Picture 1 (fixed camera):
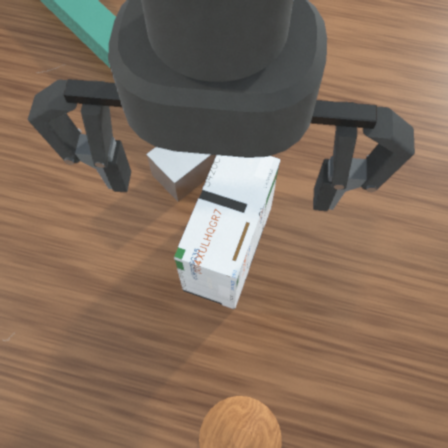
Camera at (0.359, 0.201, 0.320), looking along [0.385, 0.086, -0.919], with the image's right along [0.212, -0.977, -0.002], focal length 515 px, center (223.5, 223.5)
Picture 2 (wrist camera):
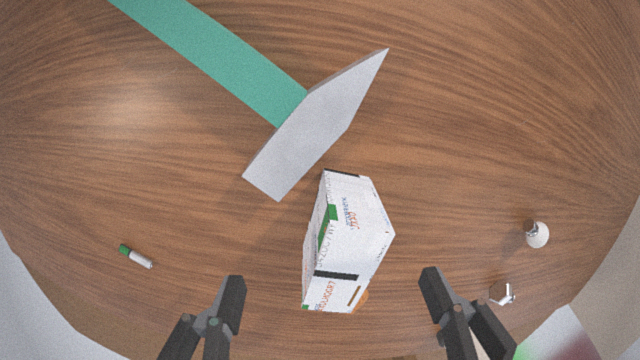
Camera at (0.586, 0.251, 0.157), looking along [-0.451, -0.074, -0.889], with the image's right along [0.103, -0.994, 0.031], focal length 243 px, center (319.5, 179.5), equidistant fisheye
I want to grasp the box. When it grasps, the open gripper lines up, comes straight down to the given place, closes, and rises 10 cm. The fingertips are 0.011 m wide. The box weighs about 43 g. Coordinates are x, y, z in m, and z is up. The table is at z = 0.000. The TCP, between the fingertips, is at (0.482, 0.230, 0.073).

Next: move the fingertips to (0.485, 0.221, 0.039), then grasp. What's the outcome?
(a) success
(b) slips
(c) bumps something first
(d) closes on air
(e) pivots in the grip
a
